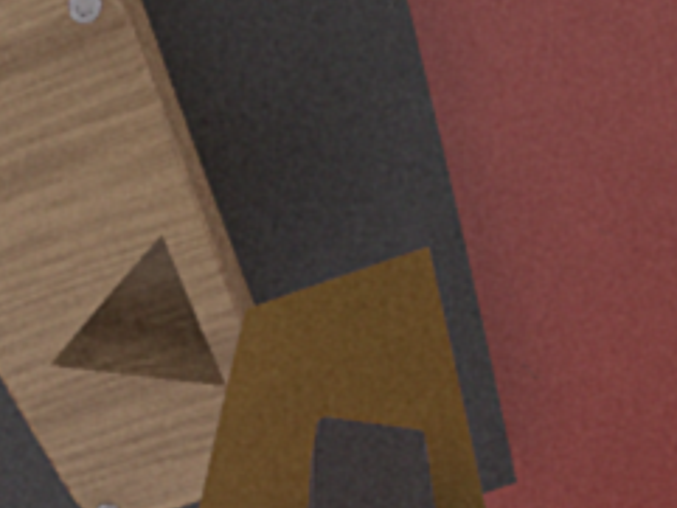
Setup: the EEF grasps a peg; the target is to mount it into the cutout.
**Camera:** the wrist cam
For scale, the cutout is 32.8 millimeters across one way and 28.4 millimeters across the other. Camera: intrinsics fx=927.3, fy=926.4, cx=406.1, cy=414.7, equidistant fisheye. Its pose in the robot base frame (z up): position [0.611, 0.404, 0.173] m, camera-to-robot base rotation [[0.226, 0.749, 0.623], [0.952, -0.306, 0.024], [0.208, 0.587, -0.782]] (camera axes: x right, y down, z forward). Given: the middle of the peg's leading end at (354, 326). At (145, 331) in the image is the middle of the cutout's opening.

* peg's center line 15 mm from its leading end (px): (355, 367)
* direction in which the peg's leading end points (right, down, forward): [-0.05, -0.51, 0.86]
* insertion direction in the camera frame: [-0.21, -0.59, 0.78]
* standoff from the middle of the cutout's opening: 8.5 mm
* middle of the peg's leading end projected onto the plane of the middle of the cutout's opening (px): (347, 302)
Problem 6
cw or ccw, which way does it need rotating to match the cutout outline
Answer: ccw
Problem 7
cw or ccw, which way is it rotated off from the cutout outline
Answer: cw
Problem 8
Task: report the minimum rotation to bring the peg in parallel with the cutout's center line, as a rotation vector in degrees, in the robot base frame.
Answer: [-7, 8, 0]
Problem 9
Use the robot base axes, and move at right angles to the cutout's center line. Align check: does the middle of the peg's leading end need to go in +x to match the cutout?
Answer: no
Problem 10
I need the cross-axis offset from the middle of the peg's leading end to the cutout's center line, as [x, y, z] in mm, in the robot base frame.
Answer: [-7.2, -35.0, 0.0]
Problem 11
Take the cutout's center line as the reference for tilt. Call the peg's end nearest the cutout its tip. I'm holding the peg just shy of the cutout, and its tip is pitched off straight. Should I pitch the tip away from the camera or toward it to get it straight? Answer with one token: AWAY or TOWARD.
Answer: TOWARD
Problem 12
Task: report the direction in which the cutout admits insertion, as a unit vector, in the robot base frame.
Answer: [0.00, 0.00, -1.00]
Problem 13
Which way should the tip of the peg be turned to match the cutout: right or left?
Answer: Left
